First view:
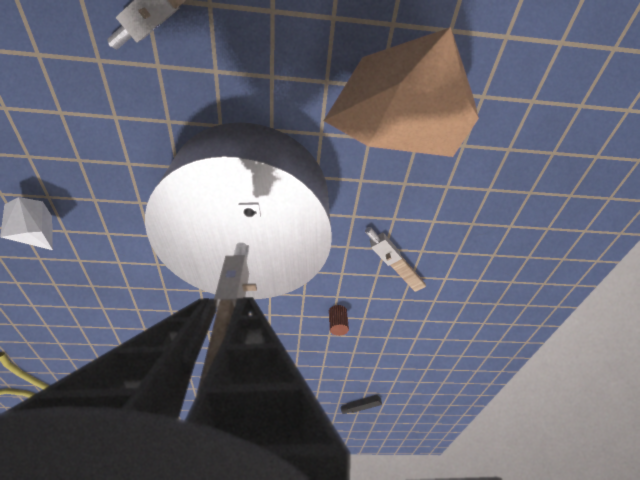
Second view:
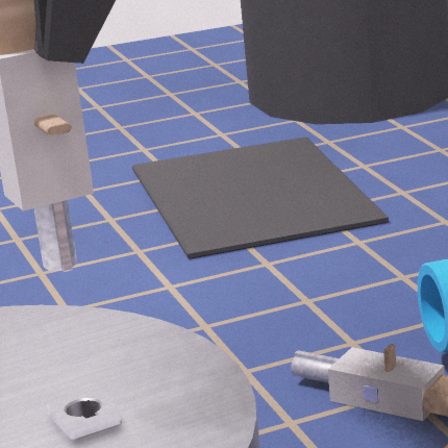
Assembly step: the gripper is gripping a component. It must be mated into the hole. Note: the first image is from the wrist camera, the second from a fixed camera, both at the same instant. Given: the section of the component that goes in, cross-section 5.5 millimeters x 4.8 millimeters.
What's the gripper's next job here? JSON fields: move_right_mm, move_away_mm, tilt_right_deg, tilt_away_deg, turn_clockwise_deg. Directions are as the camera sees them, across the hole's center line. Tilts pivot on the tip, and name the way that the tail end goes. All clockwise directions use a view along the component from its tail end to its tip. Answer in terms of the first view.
{"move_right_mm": 0.0, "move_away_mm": 0.0, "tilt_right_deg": 0, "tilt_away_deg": 0, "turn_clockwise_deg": 0}
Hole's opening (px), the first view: (249, 212)
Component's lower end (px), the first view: (241, 246)
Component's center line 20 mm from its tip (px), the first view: (233, 282)
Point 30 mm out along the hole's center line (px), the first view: (239, 257)
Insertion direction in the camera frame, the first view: [-0.02, -0.65, 0.76]
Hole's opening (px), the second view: (83, 407)
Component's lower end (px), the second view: (60, 264)
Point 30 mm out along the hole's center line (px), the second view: (53, 222)
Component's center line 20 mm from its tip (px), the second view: (39, 131)
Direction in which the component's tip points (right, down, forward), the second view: [0.04, 0.90, 0.43]
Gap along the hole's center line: 0.024 m
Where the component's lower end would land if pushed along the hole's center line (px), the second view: (83, 407)
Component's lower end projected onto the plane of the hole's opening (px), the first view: (249, 212)
